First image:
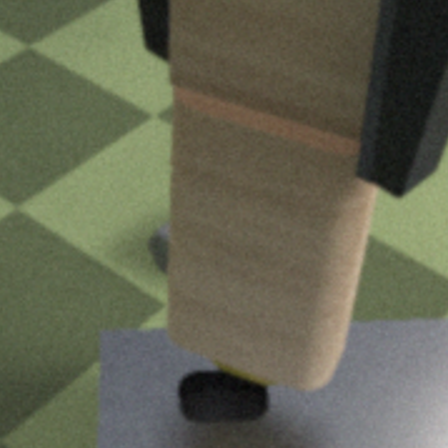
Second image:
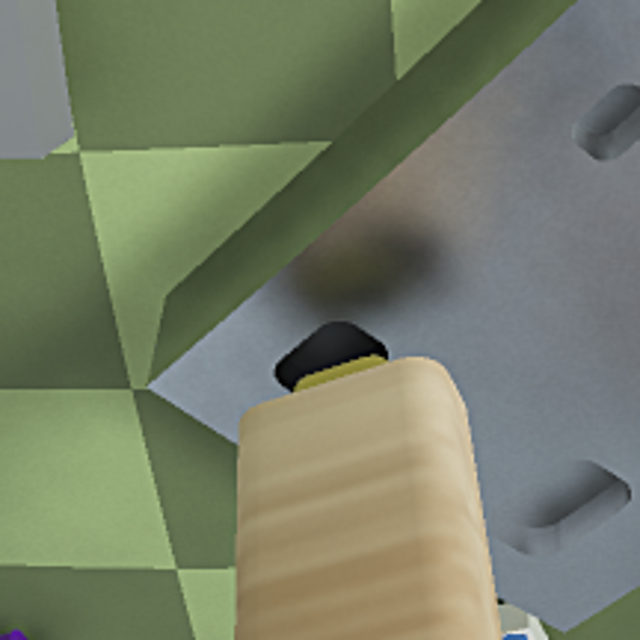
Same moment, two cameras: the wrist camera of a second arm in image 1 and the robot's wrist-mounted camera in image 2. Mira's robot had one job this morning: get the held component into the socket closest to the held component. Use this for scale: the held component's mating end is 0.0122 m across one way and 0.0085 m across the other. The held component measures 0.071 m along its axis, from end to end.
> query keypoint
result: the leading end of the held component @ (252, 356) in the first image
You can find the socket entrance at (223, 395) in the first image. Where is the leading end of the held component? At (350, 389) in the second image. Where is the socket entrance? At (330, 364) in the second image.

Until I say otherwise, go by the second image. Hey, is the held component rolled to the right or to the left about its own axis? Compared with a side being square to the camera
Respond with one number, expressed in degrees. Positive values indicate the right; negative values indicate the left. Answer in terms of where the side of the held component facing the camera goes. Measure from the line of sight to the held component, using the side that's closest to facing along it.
-20
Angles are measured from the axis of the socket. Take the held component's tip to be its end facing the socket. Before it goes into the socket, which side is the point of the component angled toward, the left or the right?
It's angled toward the left.
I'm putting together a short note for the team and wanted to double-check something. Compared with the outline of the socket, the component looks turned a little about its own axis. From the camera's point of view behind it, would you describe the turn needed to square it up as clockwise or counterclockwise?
Counterclockwise
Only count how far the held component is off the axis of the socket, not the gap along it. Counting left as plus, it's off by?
-2 mm
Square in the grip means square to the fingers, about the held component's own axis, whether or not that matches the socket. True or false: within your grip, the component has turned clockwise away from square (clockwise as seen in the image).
False
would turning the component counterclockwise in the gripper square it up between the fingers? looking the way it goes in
no
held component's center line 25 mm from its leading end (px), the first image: (267, 239)
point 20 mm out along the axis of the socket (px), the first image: (226, 305)
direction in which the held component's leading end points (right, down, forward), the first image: [-0.06, 0.66, 0.75]
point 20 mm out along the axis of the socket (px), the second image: (326, 482)
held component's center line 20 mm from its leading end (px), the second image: (358, 517)
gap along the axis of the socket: 8 mm
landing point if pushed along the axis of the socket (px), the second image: (351, 343)
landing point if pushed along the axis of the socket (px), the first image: (250, 391)
